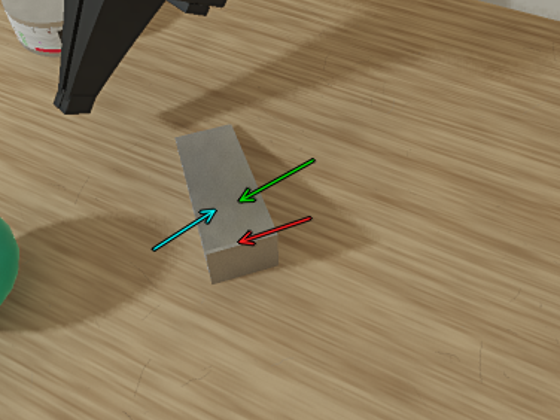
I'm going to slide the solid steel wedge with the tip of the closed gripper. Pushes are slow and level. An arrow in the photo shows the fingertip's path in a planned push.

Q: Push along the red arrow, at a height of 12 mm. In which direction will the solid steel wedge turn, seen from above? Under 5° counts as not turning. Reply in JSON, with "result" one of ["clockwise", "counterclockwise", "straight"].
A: {"result": "clockwise"}
